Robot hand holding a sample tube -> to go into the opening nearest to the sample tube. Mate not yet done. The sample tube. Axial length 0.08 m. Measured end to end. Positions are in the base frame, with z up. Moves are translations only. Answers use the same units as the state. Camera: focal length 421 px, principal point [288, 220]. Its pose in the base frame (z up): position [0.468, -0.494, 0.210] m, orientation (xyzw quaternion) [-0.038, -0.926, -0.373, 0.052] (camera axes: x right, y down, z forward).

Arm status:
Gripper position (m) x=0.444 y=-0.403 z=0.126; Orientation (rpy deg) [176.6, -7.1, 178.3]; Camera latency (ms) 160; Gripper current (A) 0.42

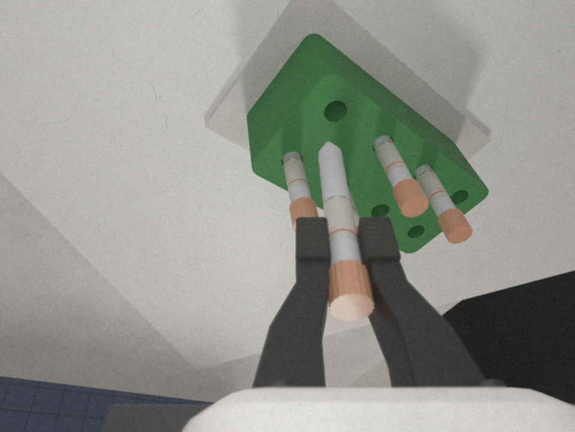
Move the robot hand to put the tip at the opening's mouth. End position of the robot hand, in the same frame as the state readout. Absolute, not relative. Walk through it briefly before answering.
Now at x=0.444 y=-0.403 z=0.126
Move by x=-0.008 y=0.000 z=-0.024
x: 0.444 - 0.008 = 0.436
y: -0.403 + 0.000 = -0.403
z: 0.126 - 0.024 = 0.102
So: x=0.436 y=-0.403 z=0.102
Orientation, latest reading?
[176.6, -7.1, 178.3]
